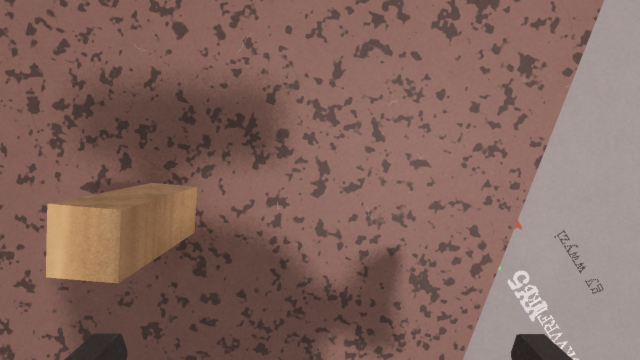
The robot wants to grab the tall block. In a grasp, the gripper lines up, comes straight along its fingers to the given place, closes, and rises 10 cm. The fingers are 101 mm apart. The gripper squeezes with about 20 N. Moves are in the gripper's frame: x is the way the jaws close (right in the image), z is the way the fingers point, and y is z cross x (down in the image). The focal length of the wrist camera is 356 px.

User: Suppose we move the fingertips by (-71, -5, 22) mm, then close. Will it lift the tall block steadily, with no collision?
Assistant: Yes.
